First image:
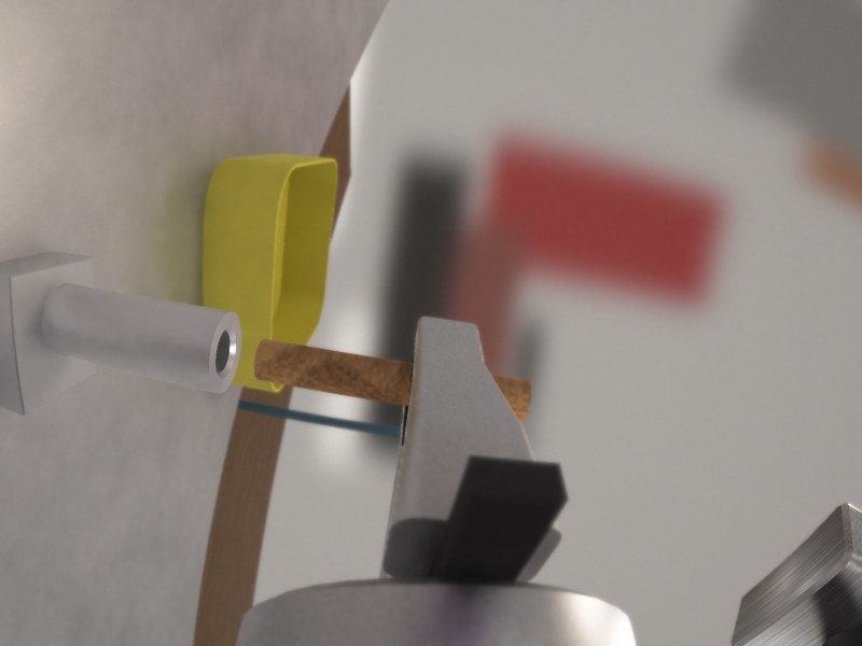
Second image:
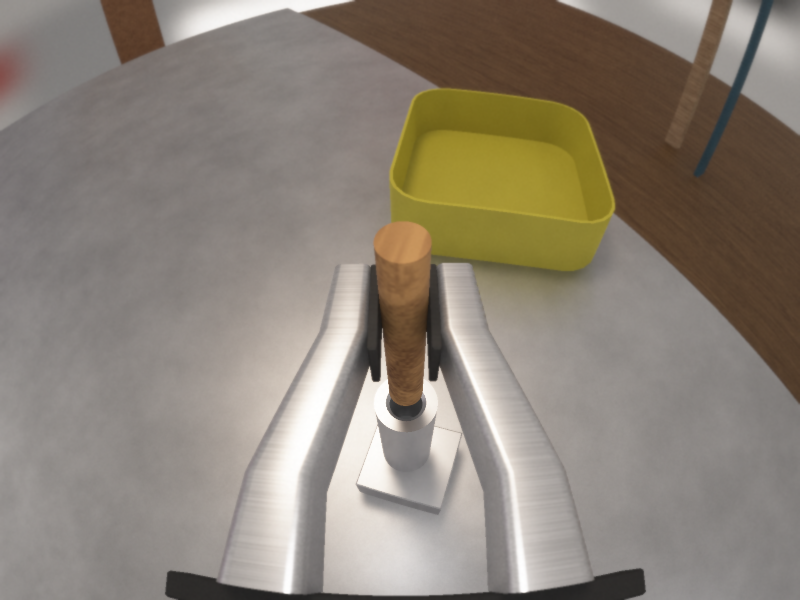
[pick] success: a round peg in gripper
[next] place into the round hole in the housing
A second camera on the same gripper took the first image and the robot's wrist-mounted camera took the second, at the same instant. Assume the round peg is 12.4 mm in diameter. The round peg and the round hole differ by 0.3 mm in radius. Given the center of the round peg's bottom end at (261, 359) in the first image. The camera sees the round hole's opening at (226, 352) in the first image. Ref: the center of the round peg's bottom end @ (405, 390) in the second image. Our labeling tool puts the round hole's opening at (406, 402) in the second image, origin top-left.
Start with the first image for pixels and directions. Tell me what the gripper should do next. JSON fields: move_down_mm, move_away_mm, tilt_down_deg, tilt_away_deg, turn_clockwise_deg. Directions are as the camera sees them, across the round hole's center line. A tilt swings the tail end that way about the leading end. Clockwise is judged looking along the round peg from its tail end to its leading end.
{"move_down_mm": 0.0, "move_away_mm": 0.0, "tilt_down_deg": 0, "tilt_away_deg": 1, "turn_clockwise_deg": 0}
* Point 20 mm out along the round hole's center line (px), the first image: (288, 364)
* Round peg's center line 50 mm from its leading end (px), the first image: (429, 387)
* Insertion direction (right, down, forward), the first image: [-0.99, -0.15, -0.05]
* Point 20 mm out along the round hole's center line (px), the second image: (405, 380)
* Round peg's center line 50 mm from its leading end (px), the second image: (404, 315)
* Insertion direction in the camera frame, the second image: [0.02, 0.60, 0.80]
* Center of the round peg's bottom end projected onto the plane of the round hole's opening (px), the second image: (406, 402)
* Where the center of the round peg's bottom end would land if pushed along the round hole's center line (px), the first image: (226, 352)
